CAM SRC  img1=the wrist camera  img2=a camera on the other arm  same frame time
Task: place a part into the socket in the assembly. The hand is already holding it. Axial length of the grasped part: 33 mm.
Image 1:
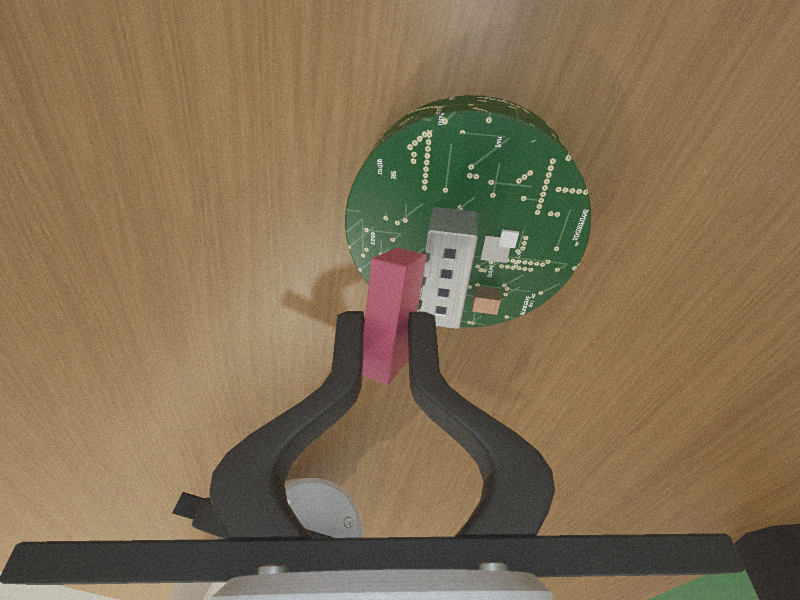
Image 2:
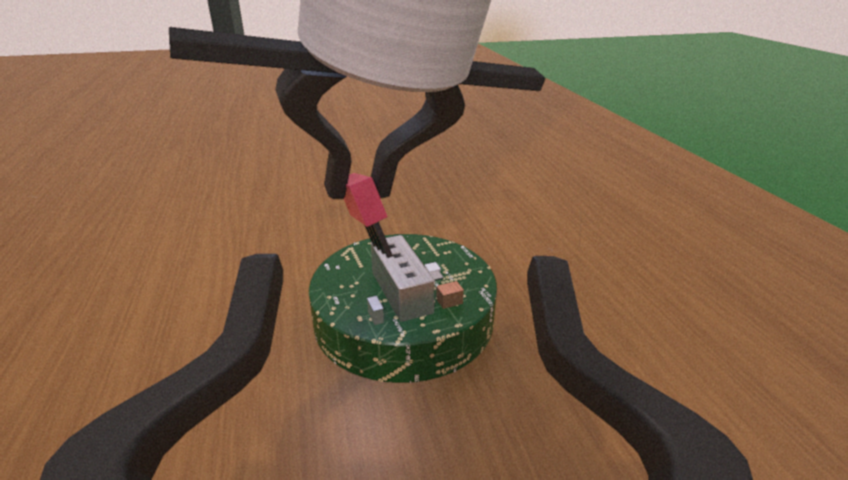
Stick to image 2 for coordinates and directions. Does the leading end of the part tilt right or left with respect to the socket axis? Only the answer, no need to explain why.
Right

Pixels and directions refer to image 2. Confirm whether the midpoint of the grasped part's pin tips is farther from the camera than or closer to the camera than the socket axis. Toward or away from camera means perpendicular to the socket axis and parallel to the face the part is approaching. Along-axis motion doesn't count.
Closer

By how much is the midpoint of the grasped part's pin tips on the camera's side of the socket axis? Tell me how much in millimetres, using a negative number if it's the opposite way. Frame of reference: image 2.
2.1

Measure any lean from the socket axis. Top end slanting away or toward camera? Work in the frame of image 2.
away

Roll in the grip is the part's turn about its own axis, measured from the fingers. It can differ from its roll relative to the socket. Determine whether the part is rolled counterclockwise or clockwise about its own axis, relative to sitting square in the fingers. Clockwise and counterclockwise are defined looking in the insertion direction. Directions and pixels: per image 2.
Clockwise

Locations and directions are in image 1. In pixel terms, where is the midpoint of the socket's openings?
[445, 284]

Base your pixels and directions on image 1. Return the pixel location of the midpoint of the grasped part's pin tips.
[420, 291]

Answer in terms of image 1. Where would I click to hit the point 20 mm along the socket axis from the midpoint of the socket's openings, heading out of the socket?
[441, 324]

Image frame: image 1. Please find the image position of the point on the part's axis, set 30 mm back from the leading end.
[383, 321]

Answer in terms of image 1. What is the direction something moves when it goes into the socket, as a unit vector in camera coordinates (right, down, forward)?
[0.15, -0.62, 0.77]

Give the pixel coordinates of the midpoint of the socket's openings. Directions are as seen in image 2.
[400, 259]

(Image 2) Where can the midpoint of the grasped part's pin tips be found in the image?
[382, 251]

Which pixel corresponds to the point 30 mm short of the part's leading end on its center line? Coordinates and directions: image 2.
[354, 184]

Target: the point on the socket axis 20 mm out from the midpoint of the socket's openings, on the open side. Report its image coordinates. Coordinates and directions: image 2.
[399, 218]

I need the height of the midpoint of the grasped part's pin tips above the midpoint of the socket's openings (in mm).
5.9 mm

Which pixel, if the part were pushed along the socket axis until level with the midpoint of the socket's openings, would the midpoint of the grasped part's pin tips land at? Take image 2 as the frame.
[383, 262]

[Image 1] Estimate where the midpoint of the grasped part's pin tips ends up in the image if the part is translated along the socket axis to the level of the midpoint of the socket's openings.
[422, 281]

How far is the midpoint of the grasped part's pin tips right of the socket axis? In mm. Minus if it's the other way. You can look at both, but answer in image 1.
-7.8

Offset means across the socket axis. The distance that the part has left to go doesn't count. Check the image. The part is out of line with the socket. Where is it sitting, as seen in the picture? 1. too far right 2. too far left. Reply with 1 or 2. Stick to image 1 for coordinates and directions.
2
